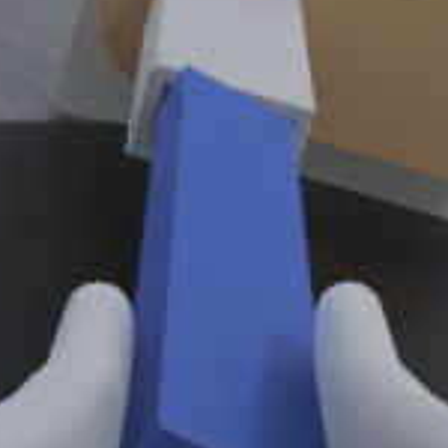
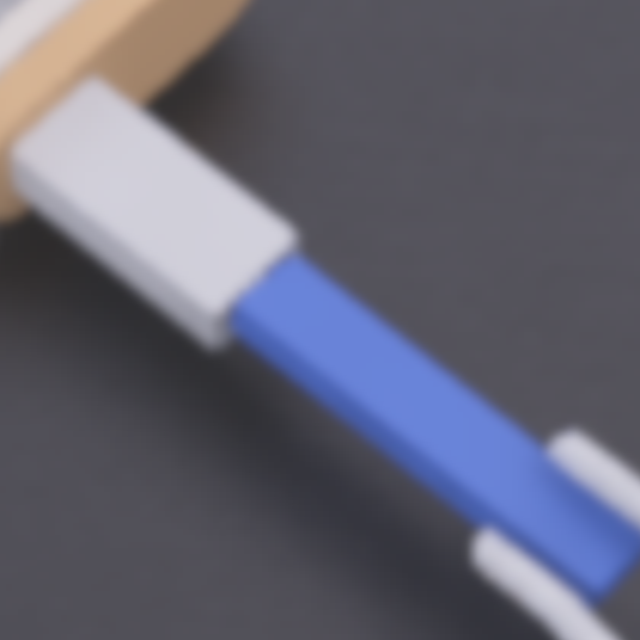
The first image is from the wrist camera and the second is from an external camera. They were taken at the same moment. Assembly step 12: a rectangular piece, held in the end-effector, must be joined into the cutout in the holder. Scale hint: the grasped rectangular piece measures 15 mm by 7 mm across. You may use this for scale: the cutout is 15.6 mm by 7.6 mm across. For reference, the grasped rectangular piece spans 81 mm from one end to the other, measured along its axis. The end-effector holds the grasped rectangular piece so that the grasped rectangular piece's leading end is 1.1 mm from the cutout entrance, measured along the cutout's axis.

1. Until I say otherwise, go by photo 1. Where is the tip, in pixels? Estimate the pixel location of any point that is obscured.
(225, 114)
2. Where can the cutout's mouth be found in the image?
(220, 133)
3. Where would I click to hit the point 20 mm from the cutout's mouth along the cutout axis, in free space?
(219, 199)
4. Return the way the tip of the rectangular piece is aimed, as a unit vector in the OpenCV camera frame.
[-0.01, -0.36, 0.93]
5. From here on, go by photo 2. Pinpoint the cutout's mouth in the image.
(257, 293)
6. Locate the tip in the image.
(260, 289)
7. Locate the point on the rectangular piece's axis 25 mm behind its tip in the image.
(369, 375)
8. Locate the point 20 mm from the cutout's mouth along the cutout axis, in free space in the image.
(343, 361)
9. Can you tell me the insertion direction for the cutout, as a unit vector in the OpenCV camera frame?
[-0.77, -0.56, 0.29]
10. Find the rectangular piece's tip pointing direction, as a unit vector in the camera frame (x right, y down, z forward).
[-0.77, -0.56, 0.30]
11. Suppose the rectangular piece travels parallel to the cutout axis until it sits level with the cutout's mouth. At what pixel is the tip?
(255, 285)
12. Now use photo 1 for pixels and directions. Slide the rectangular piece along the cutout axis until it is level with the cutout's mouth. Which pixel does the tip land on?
(225, 110)
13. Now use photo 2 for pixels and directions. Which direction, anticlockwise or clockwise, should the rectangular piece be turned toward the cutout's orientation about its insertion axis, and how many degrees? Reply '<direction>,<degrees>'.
anticlockwise,12
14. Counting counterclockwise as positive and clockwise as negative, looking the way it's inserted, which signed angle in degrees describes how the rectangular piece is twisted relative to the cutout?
-12°
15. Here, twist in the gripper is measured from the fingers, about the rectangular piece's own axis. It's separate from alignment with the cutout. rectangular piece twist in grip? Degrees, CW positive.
+29°
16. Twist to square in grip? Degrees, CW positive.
-29°
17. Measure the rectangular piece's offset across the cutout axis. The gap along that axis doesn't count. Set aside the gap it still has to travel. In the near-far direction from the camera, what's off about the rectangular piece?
It's too near the camera.
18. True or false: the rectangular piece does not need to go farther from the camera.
False
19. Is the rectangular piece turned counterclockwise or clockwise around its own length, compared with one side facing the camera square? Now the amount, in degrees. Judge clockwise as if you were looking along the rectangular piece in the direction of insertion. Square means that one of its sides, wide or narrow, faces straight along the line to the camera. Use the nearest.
Unclear from this view: probably between 56 degrees clockwise and 24 degrees clockwise. I'd look again from closer, or from another side.
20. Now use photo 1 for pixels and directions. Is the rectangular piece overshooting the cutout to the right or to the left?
right
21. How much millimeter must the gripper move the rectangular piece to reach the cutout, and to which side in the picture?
0.6 mm to the left
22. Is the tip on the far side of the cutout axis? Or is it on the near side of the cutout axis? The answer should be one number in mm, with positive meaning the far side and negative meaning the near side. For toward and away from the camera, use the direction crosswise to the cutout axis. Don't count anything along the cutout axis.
-3.0
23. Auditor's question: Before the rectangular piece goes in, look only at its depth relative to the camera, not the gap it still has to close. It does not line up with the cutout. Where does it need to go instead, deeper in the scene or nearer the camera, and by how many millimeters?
Deeper in the scene, 3.0 mm
